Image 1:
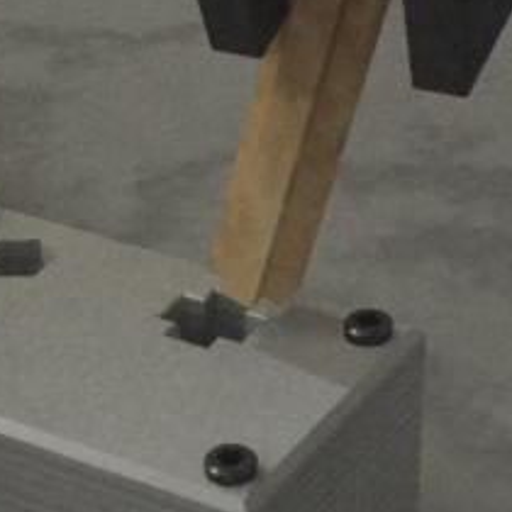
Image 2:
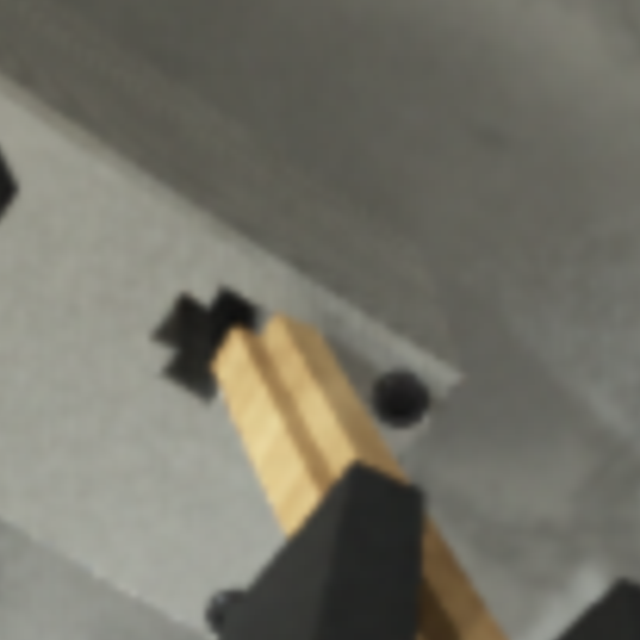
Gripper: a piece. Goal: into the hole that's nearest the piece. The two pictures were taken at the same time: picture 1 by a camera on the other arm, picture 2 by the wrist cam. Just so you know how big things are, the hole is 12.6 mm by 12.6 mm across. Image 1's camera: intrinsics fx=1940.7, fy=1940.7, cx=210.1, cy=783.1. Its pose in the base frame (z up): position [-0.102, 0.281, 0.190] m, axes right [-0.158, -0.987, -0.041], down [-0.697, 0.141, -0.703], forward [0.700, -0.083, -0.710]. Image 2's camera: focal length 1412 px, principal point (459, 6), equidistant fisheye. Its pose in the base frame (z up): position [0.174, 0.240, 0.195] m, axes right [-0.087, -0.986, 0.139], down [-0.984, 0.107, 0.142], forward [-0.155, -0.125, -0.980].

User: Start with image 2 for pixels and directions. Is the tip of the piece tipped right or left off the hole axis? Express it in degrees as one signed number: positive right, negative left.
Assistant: -14

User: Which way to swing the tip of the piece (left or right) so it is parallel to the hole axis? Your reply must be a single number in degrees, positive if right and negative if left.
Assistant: 14

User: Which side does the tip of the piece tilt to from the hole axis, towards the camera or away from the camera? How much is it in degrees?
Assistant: 8° towards

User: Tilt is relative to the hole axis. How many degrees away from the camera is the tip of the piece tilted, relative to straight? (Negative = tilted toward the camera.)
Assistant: -8°

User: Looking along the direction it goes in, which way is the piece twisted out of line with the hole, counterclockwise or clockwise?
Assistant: It's twisted 5° counterclockwise out of line.

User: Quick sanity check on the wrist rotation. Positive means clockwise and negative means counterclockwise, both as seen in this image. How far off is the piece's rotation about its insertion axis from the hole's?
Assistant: -5°
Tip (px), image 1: (253, 281)
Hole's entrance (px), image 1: (211, 317)
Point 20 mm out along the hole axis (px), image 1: (205, 175)
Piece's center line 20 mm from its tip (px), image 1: (290, 151)
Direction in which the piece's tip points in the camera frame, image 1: [-0.21, 0.58, 0.79]
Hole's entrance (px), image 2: (216, 346)
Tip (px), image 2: (268, 361)
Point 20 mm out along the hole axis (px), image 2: (212, 425)
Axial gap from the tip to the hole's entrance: 4.7 mm
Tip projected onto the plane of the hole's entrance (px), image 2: (268, 344)
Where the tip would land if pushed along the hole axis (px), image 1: (253, 313)
